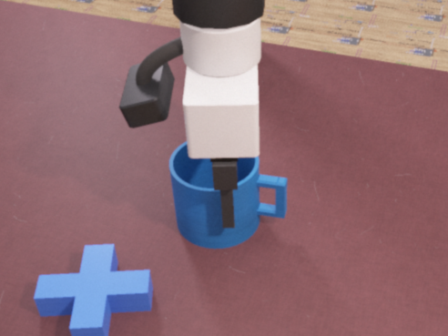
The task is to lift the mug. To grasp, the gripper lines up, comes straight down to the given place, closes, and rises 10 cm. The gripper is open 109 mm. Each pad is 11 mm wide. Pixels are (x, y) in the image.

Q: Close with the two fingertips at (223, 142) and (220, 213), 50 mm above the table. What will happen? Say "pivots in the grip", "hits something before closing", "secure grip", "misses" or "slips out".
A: secure grip
